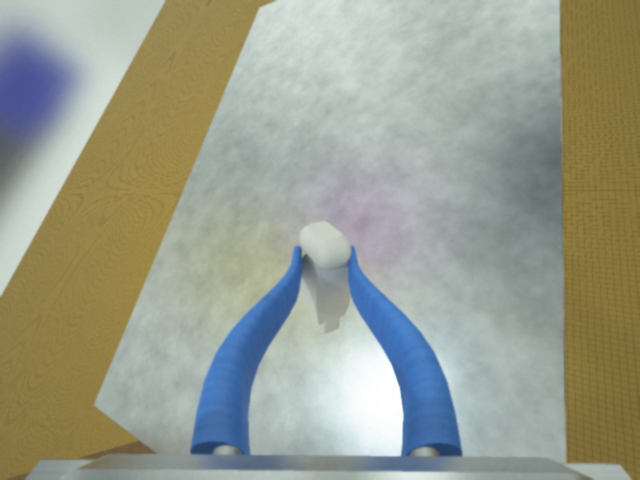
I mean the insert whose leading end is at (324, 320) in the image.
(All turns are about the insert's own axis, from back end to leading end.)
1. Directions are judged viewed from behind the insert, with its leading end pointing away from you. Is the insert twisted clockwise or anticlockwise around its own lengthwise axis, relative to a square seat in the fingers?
Anticlockwise
